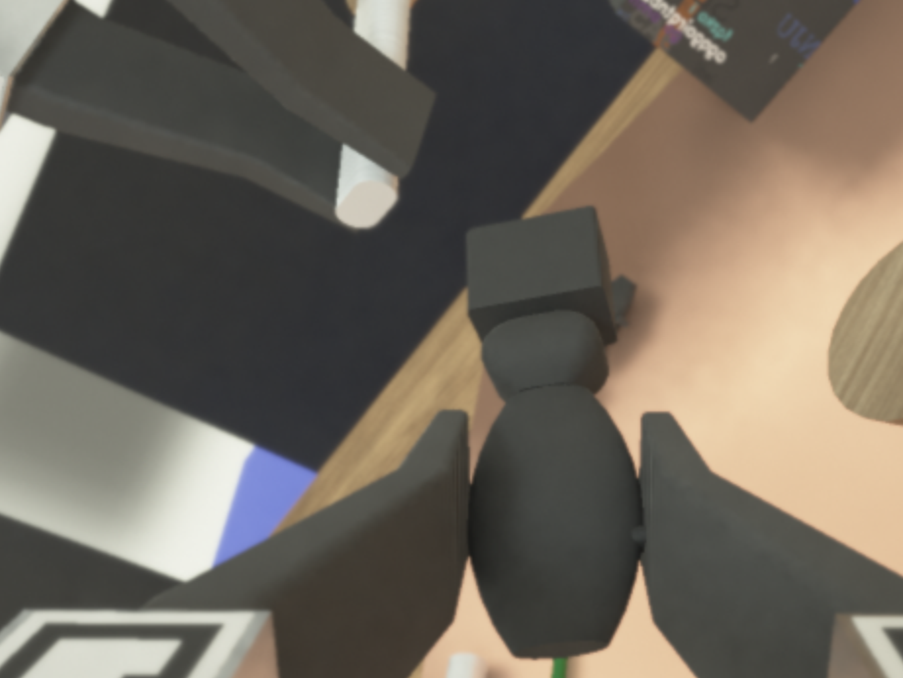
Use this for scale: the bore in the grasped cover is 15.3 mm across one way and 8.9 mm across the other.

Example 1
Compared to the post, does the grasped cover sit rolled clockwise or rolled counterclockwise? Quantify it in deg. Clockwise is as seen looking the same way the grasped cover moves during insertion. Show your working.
Across its leading end, its midline runs from [478, 258] to [602, 234]
Matched to the post, that would run from [505, 282] to [578, 207]
So it's rolled about 41° clockwise
So: 41° clockwise
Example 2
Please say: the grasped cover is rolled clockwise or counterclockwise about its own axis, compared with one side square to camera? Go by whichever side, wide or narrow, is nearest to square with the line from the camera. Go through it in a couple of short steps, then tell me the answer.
Across its leading end, its midline runs from [478, 258] to [602, 234]
Square to the camera, that would run from [476, 249] to [603, 243]
So it's rolled about 11° counterclockwise
So: counterclockwise
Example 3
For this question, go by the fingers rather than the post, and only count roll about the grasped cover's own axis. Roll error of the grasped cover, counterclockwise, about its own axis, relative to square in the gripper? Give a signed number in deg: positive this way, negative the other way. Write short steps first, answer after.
Across its leading end, its midline runs from [478, 258] to [602, 234]
Square in the fingers, that would run from [476, 248] to [603, 244]
So it's rolled about 13° counterclockwise
So: 13
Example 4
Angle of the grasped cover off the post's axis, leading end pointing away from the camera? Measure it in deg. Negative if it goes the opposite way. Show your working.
Leading end at [540, 246]
50 mm back along its center line: [554, 527]
If it were straight, that would be at [544, 546]
The difference has a component of 16.9 px closer to the camera
At about 2.45 px/mm, that's 16.9 / 2.45 = 6.9 mm
Its back end leans asin(6.9 / 50) = 8° that way, so its leading end points farther from the camera
So: 8
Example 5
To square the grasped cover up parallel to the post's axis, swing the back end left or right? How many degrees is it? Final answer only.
1° left
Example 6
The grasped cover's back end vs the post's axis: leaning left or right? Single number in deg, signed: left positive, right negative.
-1
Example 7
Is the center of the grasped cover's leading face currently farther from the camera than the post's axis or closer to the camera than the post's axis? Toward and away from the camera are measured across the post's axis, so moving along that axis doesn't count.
closer
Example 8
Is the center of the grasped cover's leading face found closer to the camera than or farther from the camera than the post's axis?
closer
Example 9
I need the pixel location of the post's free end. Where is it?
[365, 204]
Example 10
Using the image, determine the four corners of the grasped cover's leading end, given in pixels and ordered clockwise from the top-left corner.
[465, 228], [594, 202], [610, 264], [490, 286]
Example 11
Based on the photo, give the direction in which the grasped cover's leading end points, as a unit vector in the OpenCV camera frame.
[-0.05, -0.84, 0.54]
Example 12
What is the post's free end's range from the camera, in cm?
16.9 cm
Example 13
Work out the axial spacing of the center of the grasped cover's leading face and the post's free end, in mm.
16.8
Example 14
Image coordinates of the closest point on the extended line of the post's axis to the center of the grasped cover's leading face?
[359, 284]
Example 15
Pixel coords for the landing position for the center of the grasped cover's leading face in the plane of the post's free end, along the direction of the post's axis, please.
[539, 164]
